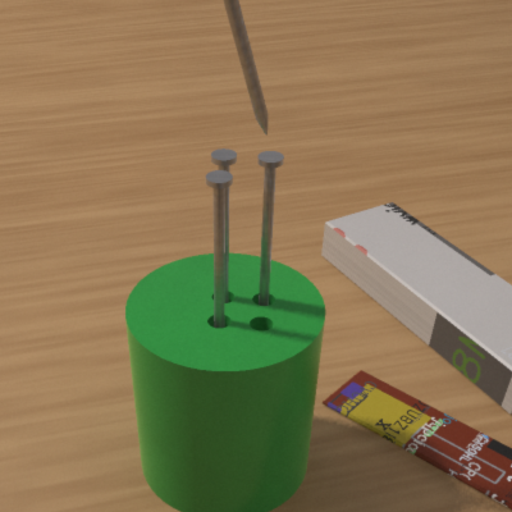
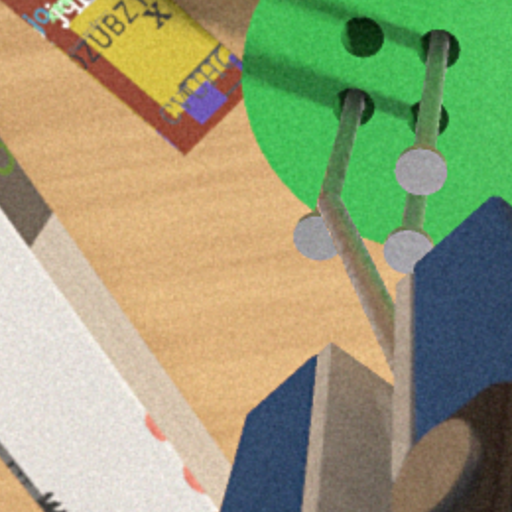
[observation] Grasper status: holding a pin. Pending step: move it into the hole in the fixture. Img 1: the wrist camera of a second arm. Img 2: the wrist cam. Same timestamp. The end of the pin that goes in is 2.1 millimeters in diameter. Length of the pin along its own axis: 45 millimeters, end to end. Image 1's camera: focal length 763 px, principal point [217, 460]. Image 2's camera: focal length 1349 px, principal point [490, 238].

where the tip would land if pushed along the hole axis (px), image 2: [368, 31]
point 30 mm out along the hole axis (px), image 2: [327, 160]
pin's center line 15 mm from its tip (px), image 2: [358, 264]
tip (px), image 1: [266, 134]
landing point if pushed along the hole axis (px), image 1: [258, 325]
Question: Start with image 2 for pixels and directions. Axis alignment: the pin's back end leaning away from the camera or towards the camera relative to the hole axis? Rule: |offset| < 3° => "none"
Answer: towards
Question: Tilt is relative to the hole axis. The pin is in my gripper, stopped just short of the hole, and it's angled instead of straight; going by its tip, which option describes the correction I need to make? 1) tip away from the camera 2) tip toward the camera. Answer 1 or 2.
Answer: 2
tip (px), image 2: [323, 191]
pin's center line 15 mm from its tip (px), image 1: [241, 40]
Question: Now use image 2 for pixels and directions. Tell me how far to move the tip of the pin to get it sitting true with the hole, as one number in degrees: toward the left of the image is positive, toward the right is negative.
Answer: -14°
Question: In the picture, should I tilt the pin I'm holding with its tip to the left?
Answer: No
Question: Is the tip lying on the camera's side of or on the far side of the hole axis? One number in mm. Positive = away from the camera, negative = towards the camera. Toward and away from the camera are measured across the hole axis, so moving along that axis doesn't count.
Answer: -0.8
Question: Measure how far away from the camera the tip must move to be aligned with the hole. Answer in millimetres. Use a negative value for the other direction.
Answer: 0.8
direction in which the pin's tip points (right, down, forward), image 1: [0.29, 0.57, 0.77]
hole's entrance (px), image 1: [261, 323]
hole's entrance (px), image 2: [362, 37]
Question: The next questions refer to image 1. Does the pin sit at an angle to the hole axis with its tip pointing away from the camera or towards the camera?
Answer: away
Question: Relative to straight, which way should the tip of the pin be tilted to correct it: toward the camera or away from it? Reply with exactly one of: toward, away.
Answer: toward
